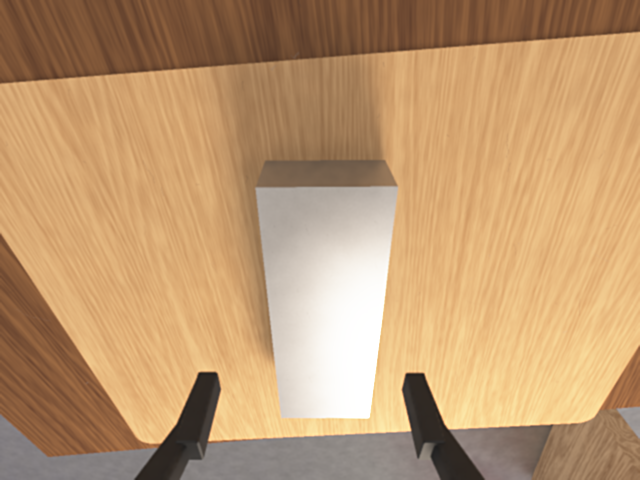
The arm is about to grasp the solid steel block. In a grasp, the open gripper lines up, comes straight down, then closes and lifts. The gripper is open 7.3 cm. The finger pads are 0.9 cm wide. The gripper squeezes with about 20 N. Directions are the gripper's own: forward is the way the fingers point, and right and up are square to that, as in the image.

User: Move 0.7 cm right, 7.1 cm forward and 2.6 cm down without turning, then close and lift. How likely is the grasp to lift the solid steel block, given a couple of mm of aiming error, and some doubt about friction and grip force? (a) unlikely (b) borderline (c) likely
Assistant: b

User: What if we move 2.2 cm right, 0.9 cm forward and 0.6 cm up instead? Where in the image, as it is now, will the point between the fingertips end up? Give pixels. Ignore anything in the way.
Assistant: (365, 352)

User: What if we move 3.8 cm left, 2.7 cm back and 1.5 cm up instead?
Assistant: (186, 427)
